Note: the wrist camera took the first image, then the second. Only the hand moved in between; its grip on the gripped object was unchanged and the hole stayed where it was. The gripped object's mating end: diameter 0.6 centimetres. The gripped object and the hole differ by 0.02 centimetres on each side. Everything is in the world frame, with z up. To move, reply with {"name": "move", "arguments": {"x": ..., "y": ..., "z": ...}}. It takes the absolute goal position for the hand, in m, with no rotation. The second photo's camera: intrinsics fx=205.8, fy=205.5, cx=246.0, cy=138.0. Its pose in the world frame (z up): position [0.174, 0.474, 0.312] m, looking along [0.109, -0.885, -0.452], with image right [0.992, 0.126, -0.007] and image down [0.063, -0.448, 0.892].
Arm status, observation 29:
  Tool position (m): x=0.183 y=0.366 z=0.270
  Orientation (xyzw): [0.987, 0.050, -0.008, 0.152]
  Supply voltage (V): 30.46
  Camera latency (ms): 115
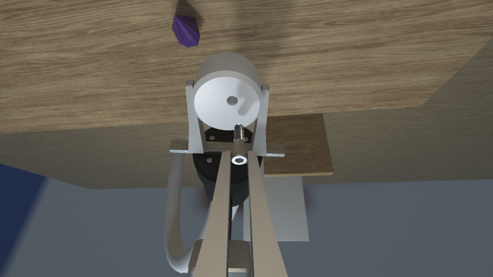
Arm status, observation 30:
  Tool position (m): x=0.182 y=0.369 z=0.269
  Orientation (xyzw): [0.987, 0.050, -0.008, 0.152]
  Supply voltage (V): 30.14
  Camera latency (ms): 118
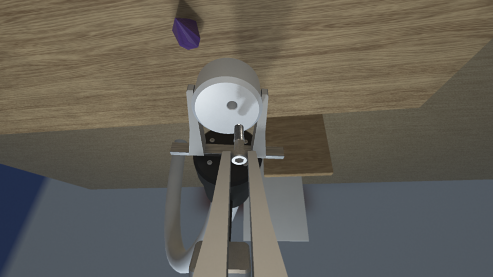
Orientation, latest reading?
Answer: [0.987, 0.050, -0.008, 0.152]
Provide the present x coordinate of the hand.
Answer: 0.182
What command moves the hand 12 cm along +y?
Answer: {"name": "move", "arguments": {"x": 0.182, "y": 0.489, "z": 0.269}}
